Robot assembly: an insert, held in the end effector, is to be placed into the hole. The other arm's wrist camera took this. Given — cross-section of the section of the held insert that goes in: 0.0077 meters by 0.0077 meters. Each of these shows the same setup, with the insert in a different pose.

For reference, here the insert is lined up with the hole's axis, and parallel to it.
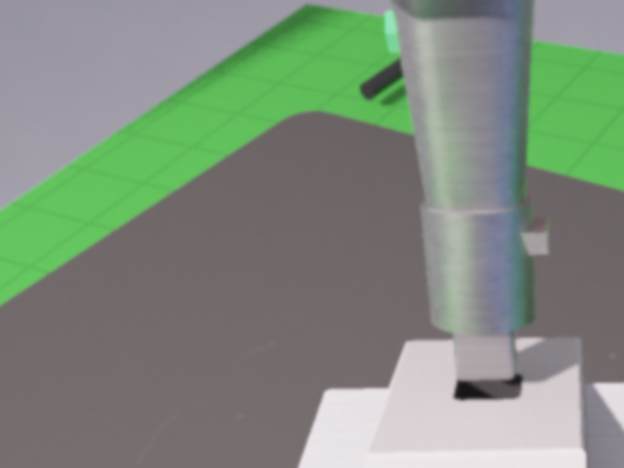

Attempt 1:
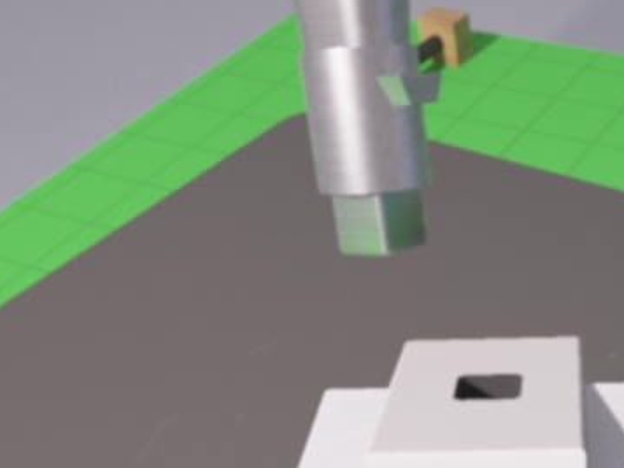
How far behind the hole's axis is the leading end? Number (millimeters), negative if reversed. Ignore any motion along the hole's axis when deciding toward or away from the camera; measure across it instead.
-4.3
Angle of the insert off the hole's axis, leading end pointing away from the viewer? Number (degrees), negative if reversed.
-7
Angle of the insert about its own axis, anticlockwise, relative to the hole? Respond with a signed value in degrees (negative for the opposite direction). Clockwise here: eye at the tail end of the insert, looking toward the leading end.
-32
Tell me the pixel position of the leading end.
(383, 249)
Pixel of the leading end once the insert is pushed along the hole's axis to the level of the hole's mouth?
(401, 406)
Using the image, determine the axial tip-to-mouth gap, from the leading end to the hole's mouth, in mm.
20.4

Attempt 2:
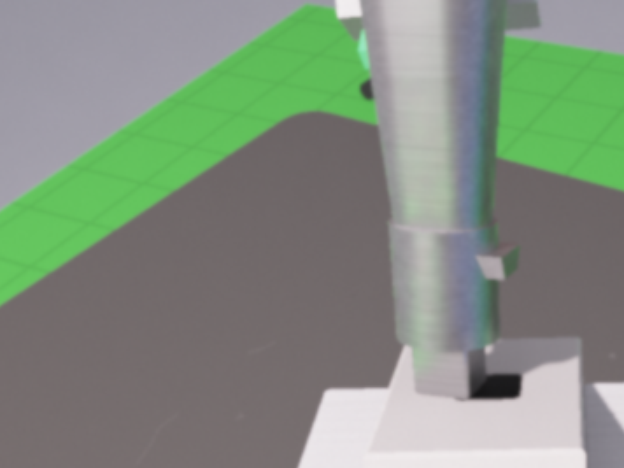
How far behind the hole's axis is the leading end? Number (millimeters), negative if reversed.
-0.1
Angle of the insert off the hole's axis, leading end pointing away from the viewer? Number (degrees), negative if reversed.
-1
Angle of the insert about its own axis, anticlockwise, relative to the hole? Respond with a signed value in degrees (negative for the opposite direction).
-16
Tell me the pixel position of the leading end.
(451, 387)
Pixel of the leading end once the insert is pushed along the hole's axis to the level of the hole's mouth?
(451, 389)
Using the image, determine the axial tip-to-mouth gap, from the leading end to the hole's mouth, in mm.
0.4

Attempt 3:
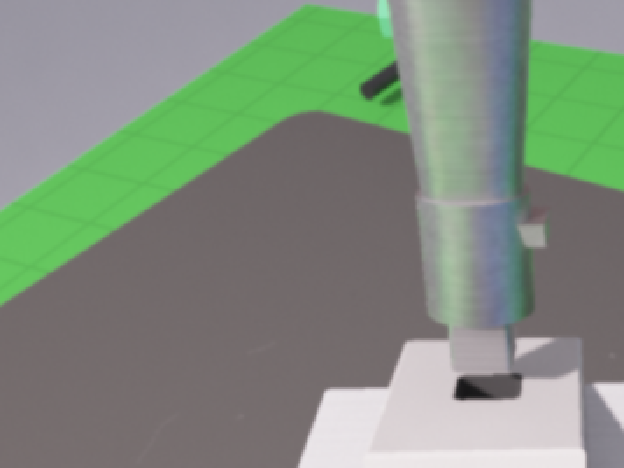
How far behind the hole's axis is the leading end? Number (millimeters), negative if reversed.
-1.9
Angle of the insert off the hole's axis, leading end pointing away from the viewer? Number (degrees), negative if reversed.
+2
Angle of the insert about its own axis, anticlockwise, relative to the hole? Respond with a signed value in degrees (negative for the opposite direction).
-4
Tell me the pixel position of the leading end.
(485, 360)
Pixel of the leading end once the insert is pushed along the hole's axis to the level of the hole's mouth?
(487, 392)
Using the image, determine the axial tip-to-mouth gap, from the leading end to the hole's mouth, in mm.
4.4

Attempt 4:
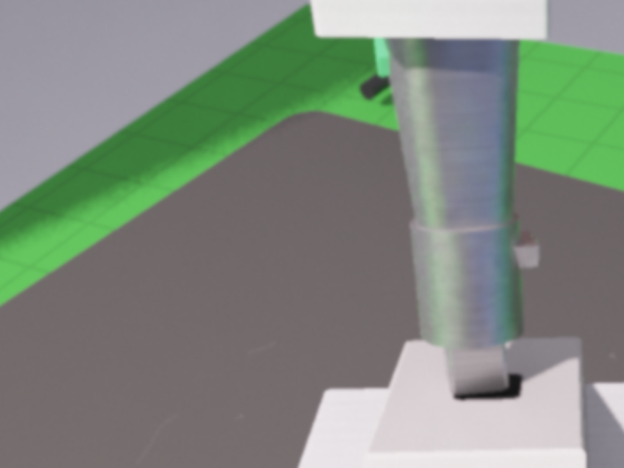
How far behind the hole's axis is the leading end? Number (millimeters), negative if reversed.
+1.4
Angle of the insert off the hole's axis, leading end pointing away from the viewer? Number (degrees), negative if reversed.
0
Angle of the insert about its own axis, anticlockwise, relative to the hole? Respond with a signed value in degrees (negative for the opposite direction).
+11
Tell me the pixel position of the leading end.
(476, 382)
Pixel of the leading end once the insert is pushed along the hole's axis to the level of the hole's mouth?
(476, 383)
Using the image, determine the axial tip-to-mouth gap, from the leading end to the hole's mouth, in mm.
0.1

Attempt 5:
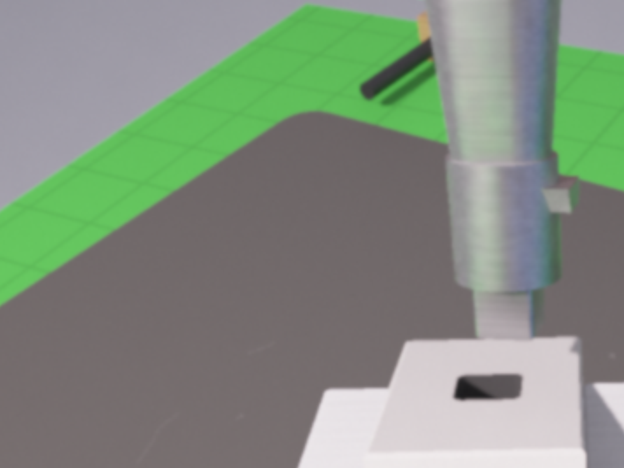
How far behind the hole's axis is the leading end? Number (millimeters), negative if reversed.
-0.5
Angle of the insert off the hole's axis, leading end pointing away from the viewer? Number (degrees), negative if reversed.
0
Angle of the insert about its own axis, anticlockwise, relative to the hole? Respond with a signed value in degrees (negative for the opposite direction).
-11
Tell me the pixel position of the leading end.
(511, 330)
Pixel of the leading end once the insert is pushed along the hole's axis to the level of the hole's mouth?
(514, 386)
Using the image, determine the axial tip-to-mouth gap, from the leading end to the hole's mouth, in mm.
7.9

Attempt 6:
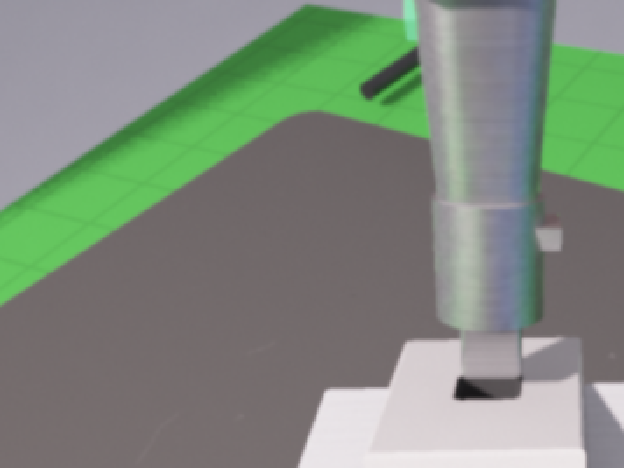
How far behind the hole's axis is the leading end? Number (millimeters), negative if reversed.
-2.2
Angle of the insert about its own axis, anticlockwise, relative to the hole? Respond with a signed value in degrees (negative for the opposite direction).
+4
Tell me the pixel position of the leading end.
(491, 366)
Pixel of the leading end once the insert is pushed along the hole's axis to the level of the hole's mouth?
(493, 392)
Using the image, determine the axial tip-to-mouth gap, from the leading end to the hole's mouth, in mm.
3.7

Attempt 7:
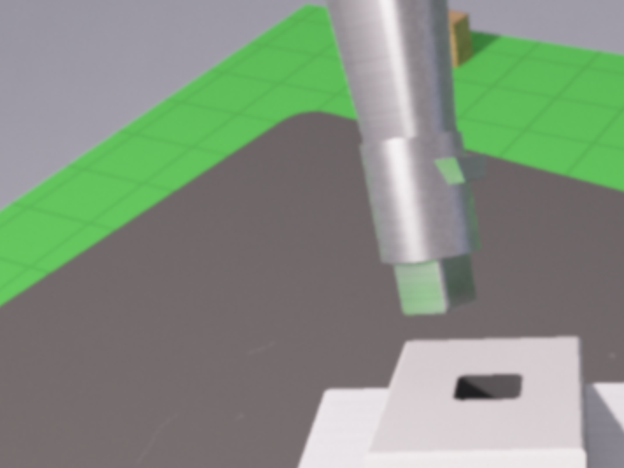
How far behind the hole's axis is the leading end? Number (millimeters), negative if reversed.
+7.2
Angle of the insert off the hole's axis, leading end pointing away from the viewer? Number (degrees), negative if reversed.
-10
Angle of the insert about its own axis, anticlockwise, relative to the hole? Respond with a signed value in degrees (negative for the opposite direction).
-27
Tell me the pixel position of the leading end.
(440, 307)
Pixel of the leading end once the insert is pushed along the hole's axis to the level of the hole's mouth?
(445, 369)
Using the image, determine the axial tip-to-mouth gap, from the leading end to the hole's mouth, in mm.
8.9
